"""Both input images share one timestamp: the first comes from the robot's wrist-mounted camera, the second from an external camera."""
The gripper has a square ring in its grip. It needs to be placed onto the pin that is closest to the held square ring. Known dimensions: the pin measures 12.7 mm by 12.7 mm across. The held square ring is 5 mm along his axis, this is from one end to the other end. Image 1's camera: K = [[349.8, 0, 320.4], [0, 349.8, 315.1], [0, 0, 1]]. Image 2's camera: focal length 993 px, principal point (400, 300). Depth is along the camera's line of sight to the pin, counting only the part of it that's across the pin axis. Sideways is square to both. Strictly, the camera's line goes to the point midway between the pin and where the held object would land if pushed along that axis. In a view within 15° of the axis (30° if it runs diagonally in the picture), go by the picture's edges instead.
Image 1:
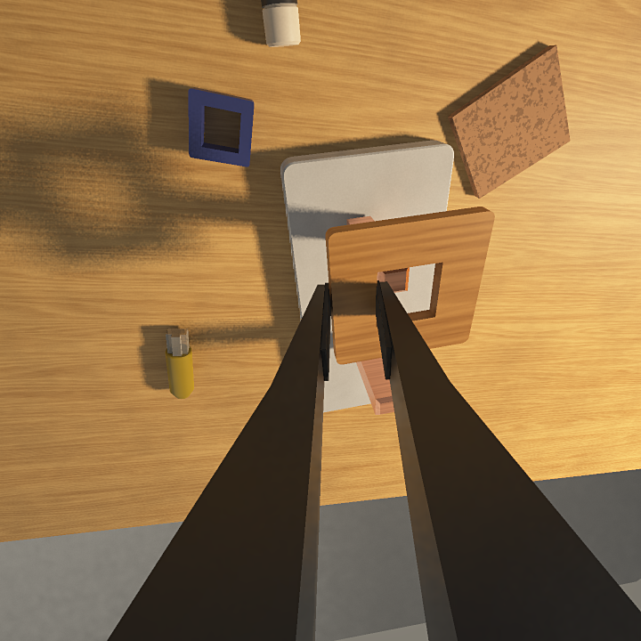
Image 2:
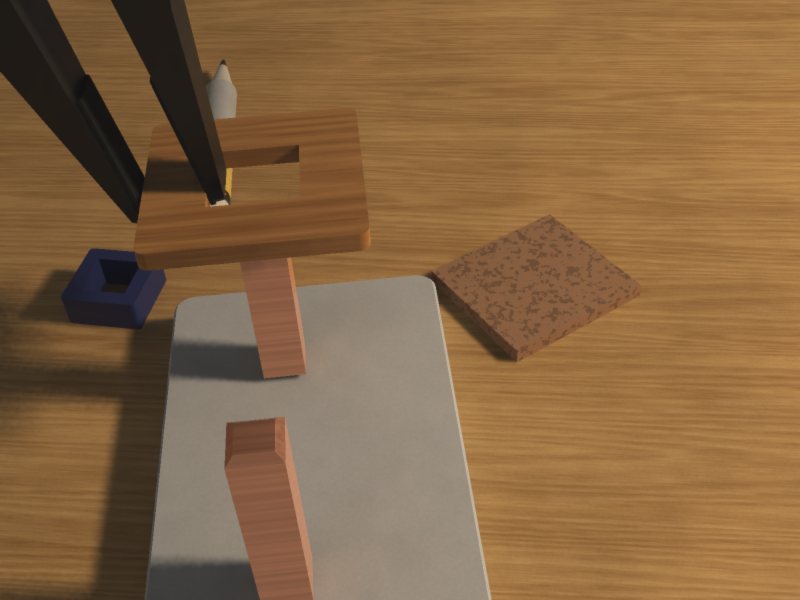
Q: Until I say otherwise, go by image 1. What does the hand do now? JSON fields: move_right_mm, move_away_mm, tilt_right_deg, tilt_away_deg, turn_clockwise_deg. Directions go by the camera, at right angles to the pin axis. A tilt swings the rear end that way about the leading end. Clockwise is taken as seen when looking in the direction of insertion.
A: {"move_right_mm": -0.9, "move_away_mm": 0.4, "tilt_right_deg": 0, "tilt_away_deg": 0, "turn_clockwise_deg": 0}
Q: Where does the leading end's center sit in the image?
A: (402, 288)
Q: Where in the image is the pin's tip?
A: (395, 282)
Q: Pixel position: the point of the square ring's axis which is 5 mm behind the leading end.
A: (407, 295)
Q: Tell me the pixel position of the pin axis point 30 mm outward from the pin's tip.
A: (426, 327)
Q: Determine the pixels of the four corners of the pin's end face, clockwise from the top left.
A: (384, 274), (406, 270), (405, 289), (384, 293)
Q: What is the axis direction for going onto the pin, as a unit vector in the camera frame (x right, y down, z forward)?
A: [-0.17, -0.57, 0.81]
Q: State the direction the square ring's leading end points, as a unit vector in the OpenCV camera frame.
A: [-0.17, -0.56, 0.81]
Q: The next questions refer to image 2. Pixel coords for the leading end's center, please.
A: (256, 192)
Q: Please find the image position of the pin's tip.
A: (257, 213)
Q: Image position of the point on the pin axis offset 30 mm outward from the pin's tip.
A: (240, 117)
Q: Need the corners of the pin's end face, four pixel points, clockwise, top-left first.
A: (241, 205), (274, 202), (274, 222), (241, 225)
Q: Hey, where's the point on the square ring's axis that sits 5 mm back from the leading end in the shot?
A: (253, 176)
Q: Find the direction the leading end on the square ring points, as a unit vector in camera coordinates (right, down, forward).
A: [0.04, 0.73, 0.68]
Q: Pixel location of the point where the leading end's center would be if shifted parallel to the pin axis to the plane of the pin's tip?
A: (260, 211)
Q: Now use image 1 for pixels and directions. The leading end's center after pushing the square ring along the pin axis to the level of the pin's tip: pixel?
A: (396, 280)
